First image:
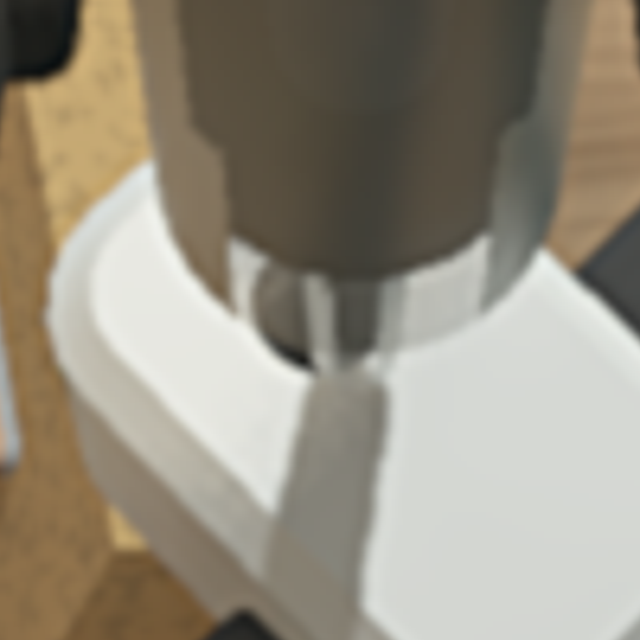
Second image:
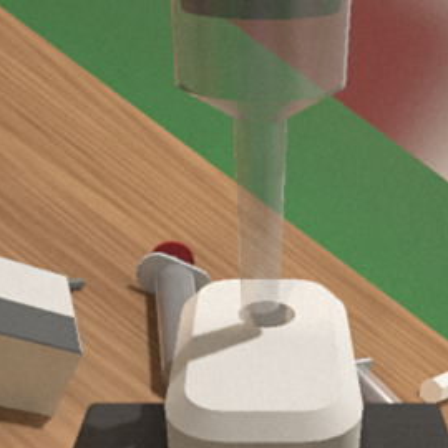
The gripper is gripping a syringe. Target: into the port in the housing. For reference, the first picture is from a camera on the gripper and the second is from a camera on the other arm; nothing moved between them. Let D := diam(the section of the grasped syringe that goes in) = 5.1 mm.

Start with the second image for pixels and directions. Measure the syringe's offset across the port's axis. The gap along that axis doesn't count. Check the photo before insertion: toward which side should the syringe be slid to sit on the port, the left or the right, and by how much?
The right, 0.8 mm
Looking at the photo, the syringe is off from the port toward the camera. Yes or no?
Yes
